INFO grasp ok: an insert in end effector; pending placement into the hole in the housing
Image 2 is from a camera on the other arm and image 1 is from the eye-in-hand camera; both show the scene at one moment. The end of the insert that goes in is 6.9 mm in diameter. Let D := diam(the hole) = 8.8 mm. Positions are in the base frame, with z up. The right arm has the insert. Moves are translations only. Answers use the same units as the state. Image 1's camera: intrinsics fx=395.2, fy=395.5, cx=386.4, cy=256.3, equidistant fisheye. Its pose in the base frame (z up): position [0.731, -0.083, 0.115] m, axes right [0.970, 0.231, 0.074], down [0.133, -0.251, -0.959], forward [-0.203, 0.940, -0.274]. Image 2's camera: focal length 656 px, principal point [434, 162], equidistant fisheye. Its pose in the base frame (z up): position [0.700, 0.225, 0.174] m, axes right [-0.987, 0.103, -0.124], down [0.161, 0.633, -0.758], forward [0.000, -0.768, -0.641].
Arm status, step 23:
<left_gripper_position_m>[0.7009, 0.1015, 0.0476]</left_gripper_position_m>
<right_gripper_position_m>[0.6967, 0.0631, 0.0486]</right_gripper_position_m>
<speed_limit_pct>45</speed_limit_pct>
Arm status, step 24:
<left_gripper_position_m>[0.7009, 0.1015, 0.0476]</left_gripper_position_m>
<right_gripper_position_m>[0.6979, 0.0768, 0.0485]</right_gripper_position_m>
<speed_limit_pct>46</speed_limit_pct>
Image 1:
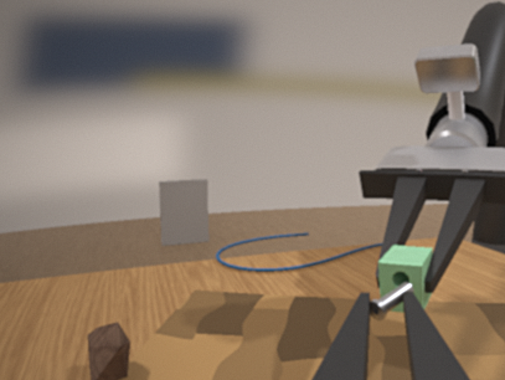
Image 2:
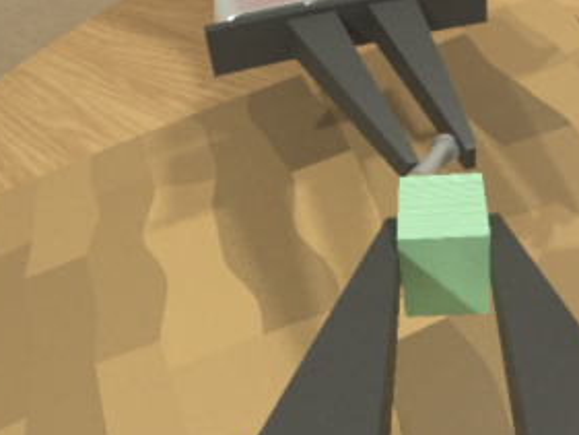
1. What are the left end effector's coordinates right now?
[0.7009, 0.1015, 0.0476]
